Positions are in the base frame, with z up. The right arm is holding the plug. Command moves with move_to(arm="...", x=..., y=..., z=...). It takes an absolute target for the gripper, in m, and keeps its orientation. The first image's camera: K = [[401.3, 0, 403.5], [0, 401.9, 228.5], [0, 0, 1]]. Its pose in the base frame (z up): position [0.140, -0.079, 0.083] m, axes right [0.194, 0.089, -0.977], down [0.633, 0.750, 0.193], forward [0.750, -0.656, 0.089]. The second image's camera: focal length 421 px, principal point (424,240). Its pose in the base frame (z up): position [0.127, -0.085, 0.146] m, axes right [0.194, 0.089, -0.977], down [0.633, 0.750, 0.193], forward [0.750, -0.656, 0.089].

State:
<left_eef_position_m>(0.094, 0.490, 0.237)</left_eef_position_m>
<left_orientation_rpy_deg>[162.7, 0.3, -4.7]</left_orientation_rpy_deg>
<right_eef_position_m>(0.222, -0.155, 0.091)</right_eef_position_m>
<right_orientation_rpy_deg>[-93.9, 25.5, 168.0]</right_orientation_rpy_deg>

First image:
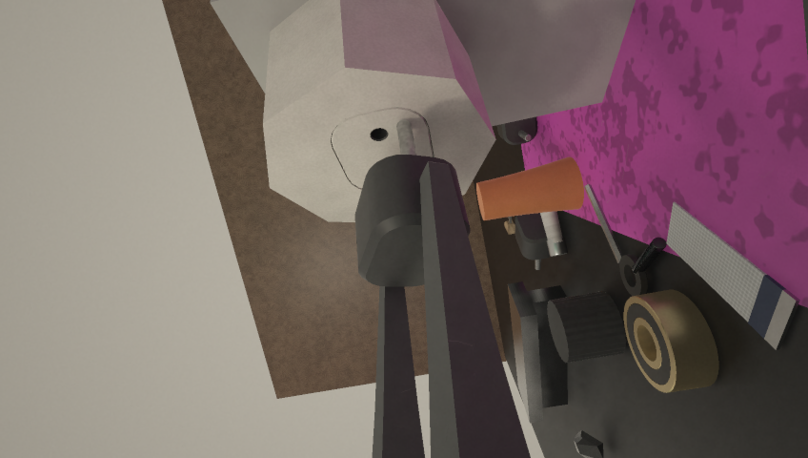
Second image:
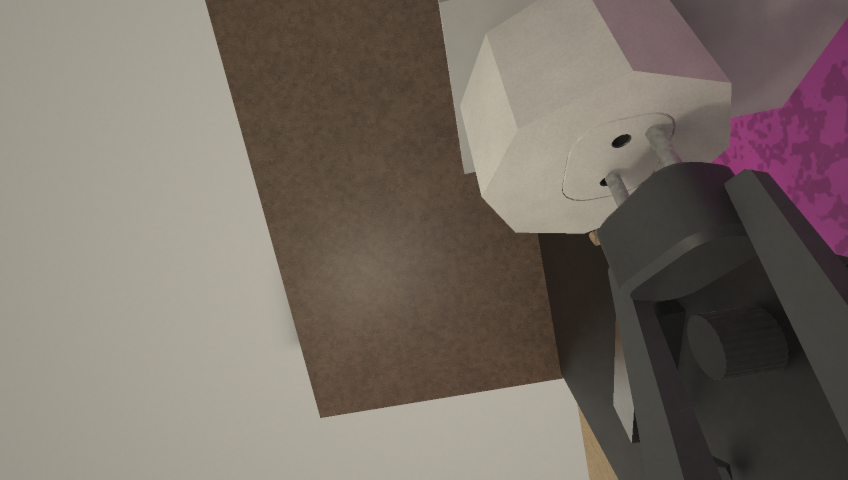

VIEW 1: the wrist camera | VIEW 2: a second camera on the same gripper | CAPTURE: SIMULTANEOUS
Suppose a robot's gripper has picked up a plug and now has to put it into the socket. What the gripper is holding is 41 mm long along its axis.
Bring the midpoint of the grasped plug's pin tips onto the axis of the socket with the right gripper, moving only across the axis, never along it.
move_to(arm="right", x=0.225, y=-0.156, z=0.095)

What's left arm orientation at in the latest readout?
[162.7, 0.3, -4.7]

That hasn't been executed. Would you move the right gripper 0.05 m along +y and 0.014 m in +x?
move_to(arm="right", x=0.236, y=-0.105, z=0.091)
